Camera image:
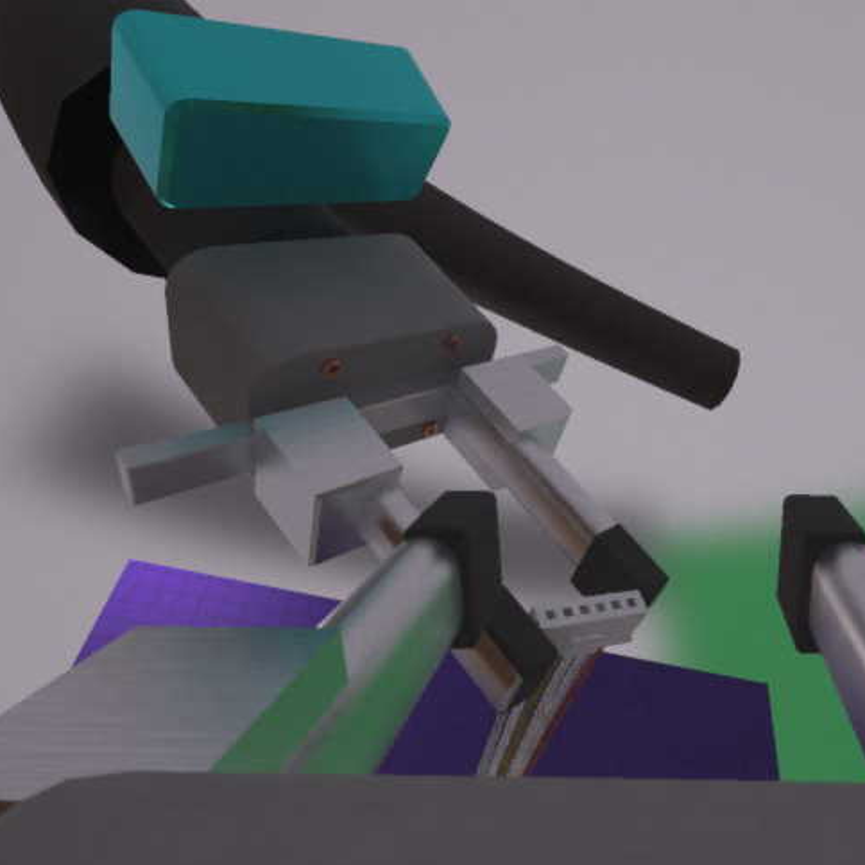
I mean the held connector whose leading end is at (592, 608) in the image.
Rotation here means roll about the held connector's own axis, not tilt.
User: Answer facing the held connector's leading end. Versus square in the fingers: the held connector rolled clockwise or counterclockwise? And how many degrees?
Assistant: 22° clockwise

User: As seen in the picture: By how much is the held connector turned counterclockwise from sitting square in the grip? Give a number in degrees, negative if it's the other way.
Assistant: -22
